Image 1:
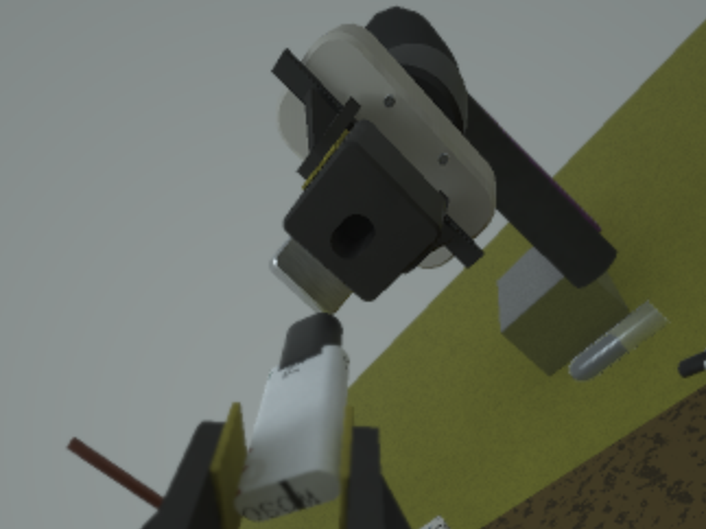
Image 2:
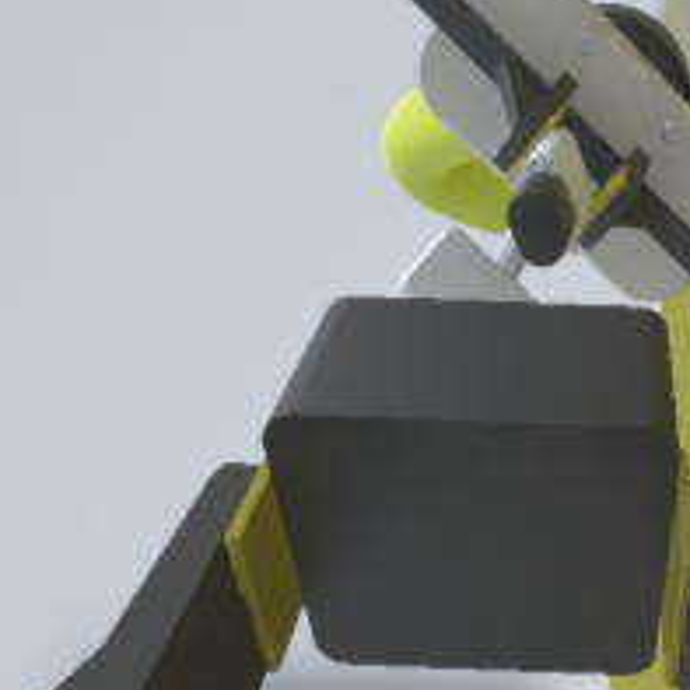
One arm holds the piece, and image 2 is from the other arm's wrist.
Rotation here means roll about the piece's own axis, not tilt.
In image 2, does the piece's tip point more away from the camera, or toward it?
Toward
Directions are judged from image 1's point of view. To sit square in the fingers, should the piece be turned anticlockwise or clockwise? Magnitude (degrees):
25.9 degrees clockwise
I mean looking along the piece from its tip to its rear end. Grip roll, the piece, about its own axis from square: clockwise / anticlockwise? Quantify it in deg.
25.9 degrees clockwise
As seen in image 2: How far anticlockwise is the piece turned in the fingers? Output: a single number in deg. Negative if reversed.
-25.9
